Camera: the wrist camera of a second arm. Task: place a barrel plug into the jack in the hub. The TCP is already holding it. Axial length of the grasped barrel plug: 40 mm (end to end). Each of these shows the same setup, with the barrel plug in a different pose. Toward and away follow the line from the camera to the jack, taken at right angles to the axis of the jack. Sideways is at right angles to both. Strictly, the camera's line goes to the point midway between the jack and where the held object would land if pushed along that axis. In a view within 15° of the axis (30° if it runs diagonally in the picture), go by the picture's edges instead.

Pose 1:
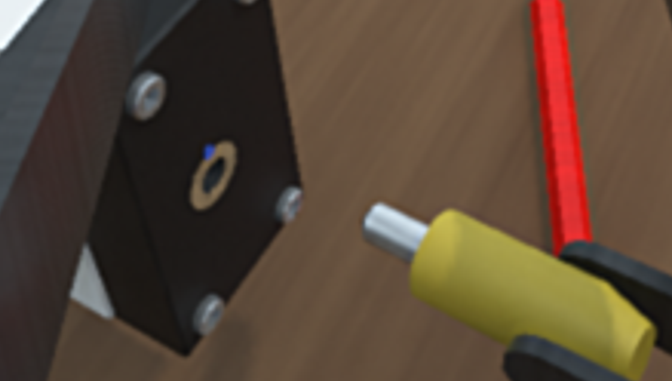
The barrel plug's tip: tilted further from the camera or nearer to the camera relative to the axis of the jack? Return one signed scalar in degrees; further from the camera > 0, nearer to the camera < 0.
8
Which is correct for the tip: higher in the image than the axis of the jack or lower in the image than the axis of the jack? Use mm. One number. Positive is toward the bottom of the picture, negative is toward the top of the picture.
-3.9
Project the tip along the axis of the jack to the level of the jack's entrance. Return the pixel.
(221, 147)

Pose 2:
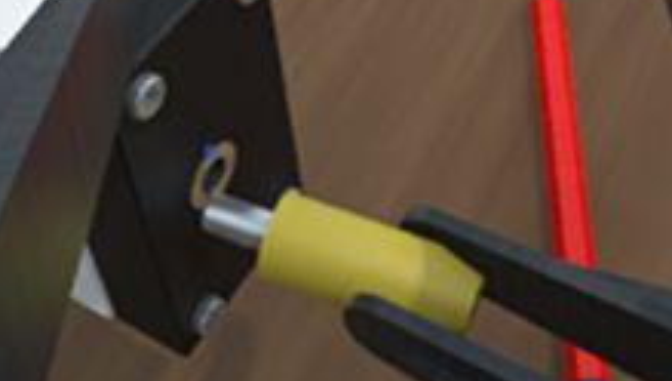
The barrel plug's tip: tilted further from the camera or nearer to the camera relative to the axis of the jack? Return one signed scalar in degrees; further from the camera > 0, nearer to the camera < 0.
-8
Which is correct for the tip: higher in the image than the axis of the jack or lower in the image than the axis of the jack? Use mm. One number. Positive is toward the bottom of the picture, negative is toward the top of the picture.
4.7
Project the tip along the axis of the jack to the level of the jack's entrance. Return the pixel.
(195, 203)

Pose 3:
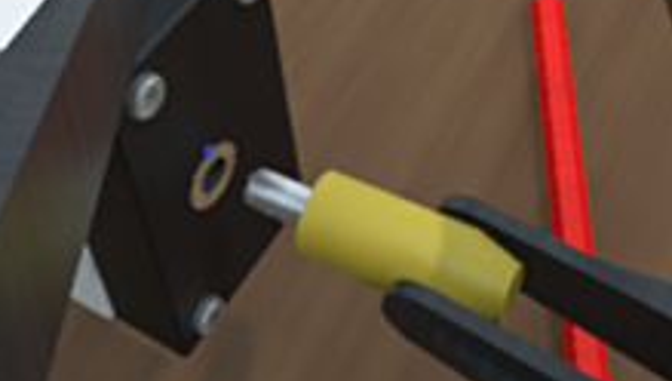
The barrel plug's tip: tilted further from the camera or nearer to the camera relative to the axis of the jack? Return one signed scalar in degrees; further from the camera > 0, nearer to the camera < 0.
-2
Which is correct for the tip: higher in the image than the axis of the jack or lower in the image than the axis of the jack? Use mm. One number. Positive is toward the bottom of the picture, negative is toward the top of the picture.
-1.1
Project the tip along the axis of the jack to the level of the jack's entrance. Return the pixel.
(215, 167)

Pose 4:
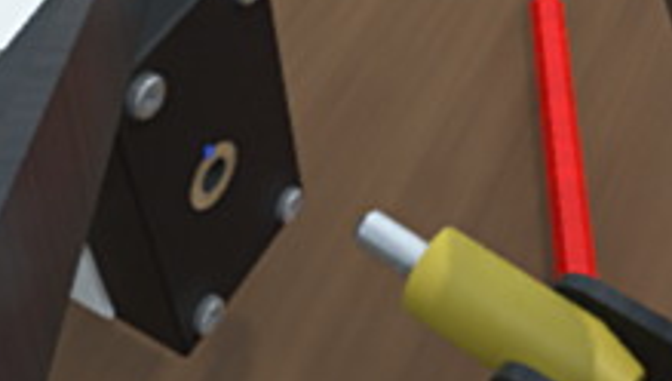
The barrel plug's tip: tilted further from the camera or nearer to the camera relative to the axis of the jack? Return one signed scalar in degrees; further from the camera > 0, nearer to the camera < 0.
1
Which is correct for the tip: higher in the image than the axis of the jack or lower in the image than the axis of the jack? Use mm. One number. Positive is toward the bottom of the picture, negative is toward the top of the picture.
-2.9
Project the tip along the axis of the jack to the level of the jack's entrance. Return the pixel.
(214, 152)

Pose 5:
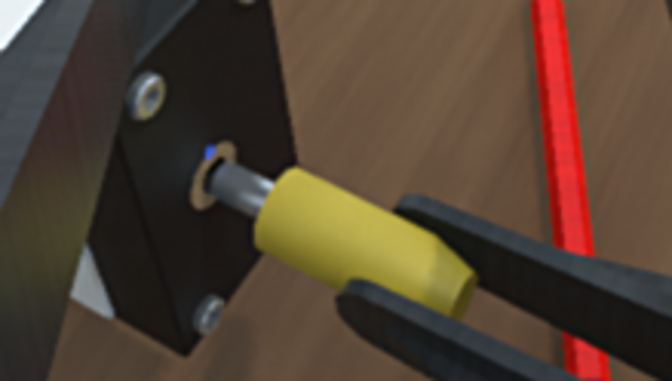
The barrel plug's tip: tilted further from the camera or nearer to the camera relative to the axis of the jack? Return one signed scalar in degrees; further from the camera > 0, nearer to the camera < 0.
0
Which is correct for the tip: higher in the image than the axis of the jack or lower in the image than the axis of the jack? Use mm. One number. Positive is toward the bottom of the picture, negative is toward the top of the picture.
0.0
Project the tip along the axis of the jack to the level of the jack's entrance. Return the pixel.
(213, 175)

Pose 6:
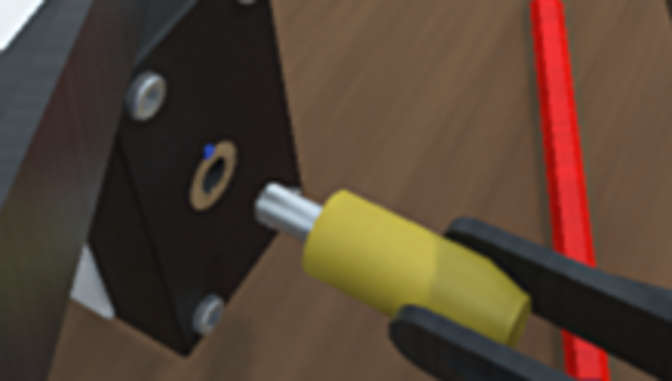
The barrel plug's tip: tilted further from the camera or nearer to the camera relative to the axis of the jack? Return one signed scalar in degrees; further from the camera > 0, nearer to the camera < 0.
0
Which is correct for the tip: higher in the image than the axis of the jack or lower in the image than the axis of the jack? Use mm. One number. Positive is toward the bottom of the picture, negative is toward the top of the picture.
0.0
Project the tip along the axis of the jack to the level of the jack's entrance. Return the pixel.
(213, 175)

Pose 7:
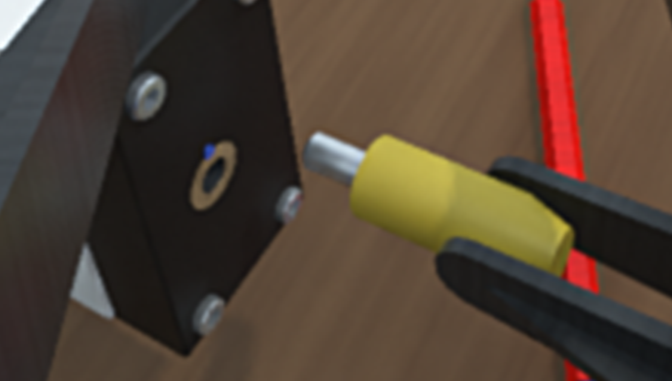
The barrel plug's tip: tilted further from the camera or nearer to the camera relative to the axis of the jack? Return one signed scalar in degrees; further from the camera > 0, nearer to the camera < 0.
3
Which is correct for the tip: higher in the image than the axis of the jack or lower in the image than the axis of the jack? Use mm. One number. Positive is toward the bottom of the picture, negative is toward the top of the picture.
-9.2
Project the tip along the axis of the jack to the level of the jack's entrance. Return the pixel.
(253, 122)

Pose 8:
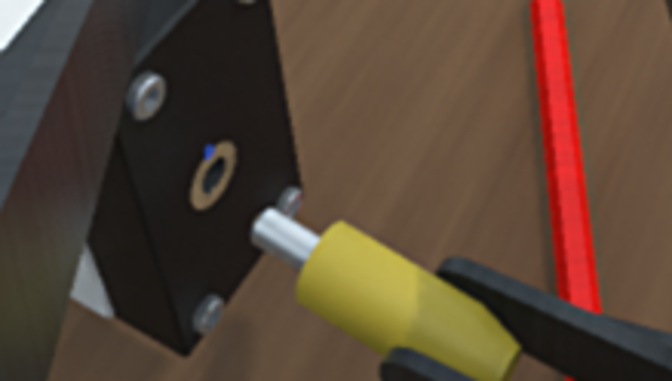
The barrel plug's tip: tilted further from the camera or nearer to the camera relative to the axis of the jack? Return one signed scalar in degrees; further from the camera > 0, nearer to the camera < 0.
-2
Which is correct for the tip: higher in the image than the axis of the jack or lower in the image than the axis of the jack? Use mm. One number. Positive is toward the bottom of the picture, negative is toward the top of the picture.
3.1
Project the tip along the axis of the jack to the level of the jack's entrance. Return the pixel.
(205, 195)
